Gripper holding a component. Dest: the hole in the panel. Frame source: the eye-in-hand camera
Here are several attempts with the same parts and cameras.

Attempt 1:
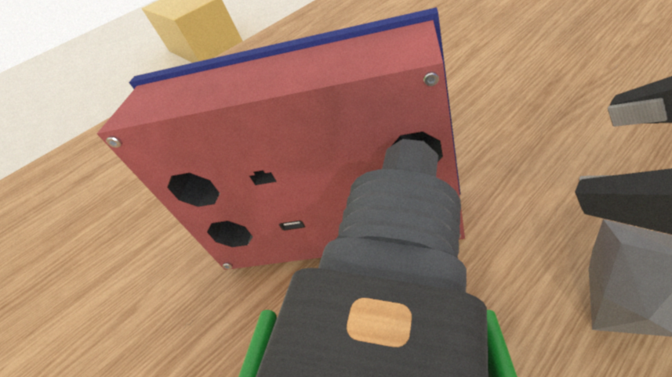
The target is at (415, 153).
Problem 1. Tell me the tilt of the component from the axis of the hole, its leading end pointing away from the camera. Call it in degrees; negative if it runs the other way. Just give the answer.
-1

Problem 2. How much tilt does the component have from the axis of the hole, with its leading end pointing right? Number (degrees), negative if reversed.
+10

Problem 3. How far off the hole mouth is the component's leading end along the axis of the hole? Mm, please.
13.7 mm

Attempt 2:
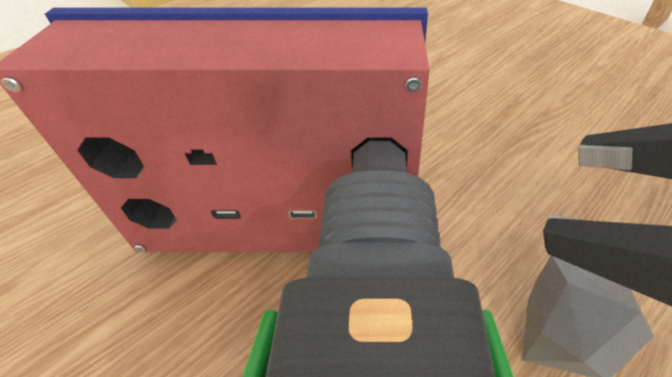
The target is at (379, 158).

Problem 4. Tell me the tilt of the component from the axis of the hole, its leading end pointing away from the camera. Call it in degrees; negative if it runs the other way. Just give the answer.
0

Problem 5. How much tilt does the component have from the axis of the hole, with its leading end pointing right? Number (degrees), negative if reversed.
0

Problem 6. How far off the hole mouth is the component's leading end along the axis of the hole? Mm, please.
0.1 mm

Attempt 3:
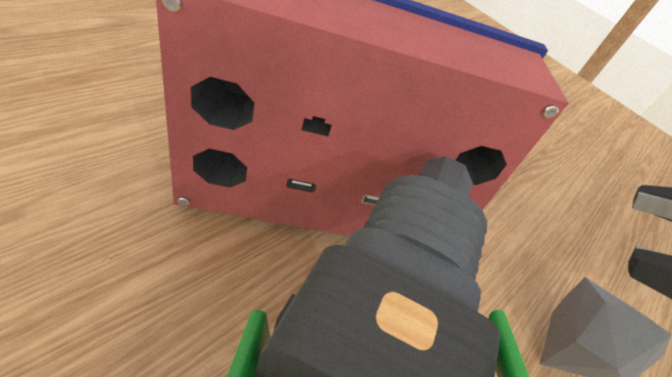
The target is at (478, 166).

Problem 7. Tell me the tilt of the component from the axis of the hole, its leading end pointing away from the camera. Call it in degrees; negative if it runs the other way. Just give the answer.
+11

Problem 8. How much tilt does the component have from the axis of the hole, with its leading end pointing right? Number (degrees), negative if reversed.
+18

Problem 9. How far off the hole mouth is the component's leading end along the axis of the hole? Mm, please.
13.4 mm

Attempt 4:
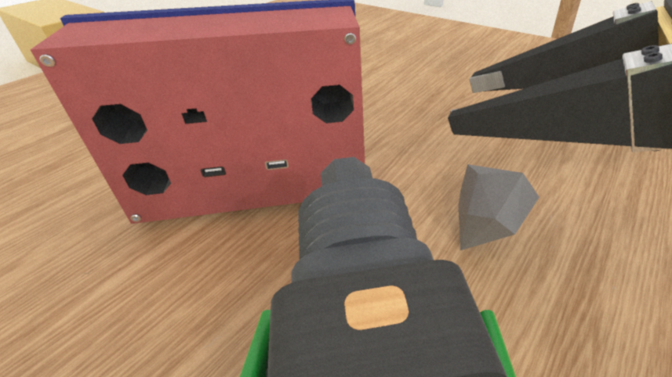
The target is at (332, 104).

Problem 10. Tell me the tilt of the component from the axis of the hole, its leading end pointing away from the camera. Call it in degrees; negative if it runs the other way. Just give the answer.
0

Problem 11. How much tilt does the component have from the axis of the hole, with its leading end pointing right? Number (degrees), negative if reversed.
0

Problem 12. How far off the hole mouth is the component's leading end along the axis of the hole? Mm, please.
70.0 mm

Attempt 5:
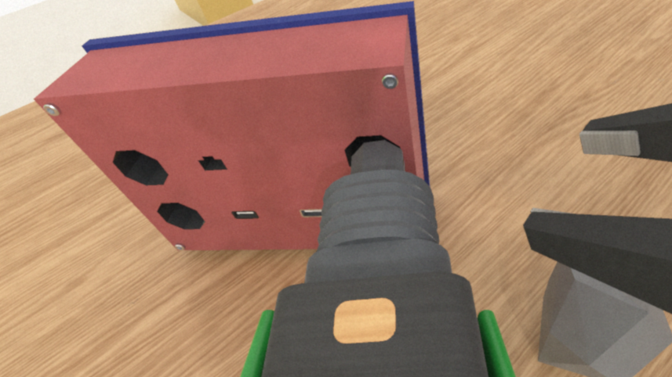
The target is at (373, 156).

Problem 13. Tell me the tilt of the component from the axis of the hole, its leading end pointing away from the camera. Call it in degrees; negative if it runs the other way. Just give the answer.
+2

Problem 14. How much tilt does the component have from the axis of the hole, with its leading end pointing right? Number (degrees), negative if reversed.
-5

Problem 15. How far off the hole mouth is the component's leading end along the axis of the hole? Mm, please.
1.9 mm

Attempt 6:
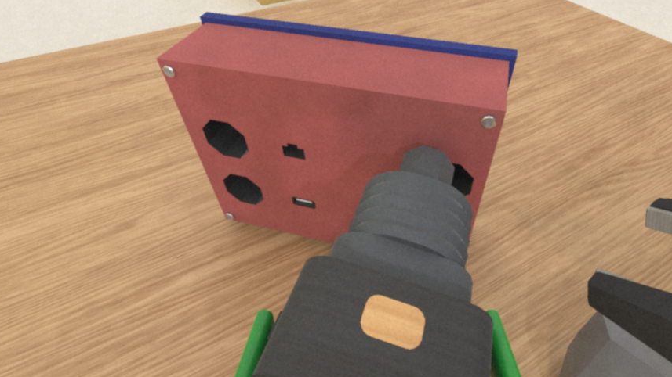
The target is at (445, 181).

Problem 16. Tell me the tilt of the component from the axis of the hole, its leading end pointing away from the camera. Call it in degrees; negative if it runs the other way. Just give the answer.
0

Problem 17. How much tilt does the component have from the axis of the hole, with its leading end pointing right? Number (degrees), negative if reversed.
0

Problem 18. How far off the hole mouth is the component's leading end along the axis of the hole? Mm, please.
8.3 mm

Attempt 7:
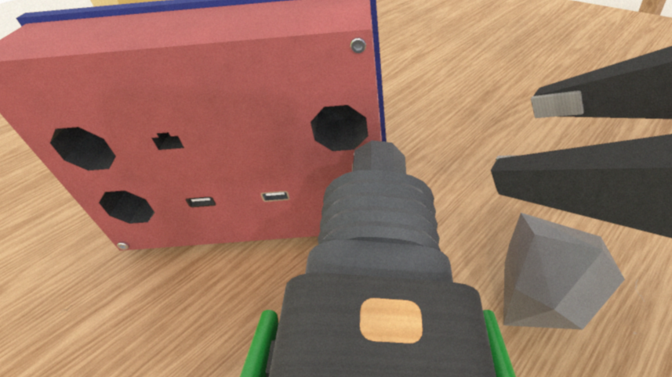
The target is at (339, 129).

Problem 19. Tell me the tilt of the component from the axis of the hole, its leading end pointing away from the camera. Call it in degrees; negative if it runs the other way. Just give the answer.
-3

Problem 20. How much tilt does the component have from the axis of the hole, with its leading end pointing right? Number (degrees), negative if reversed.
+2

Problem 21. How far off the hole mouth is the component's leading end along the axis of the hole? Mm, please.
12.7 mm

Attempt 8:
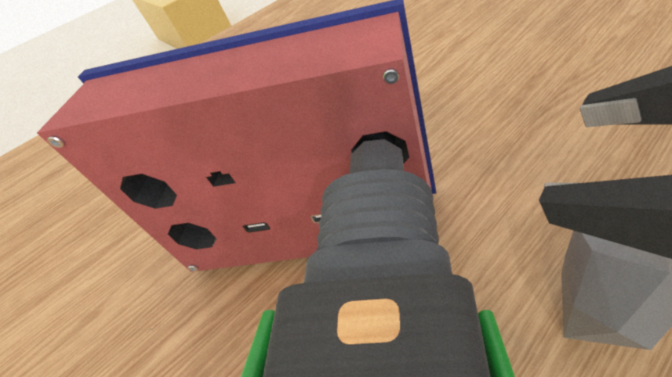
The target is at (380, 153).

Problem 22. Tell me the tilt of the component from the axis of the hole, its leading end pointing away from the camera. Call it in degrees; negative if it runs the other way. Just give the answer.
0

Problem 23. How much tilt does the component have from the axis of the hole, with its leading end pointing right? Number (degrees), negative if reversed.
0

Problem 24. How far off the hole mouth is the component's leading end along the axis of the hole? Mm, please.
4.6 mm
